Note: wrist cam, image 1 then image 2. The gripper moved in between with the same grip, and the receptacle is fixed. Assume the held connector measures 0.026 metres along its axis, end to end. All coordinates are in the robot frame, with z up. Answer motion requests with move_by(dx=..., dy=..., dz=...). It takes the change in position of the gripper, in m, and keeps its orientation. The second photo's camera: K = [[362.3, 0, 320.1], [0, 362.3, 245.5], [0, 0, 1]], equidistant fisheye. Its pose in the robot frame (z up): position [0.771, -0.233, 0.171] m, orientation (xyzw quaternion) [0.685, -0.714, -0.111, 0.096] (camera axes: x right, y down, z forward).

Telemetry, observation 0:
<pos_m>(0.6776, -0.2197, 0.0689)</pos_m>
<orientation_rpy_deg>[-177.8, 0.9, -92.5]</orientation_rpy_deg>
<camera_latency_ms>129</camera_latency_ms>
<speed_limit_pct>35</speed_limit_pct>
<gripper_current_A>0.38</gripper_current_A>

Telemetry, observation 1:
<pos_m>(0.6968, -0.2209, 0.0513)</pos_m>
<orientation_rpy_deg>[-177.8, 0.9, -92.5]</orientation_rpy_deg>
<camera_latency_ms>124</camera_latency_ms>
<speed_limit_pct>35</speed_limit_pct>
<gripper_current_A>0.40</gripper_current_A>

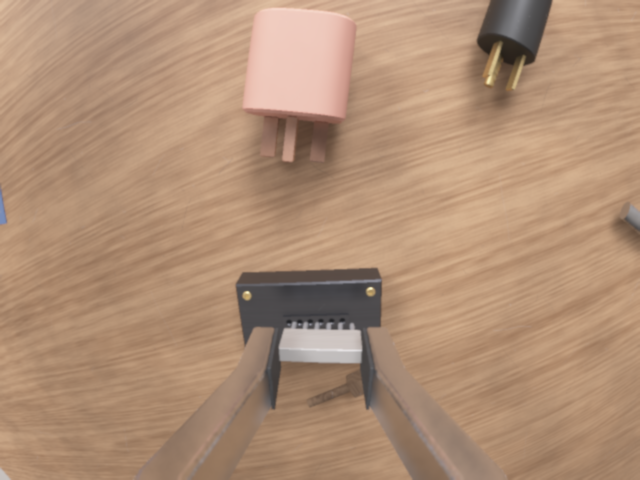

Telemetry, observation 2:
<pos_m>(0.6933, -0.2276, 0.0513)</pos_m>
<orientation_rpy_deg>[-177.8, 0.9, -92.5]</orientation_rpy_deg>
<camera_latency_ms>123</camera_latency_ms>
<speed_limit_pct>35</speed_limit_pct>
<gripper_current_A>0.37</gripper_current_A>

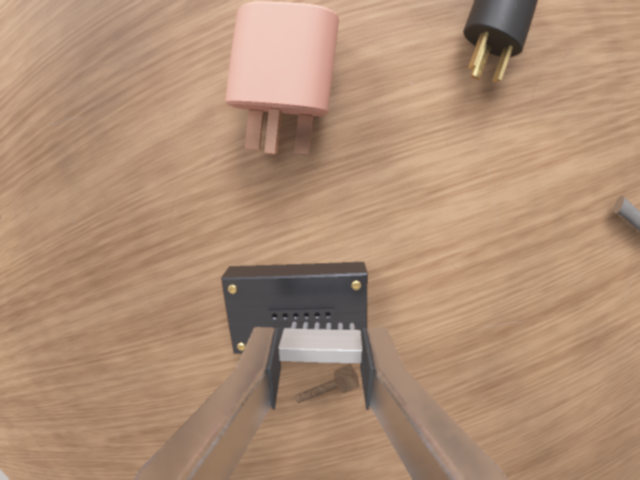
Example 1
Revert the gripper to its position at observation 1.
move_by(dx=0.0035, dy=0.0067, dz=0.0000)

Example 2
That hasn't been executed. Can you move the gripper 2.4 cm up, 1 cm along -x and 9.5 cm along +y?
move_by(dx=-0.0100, dy=0.0950, dz=0.0240)
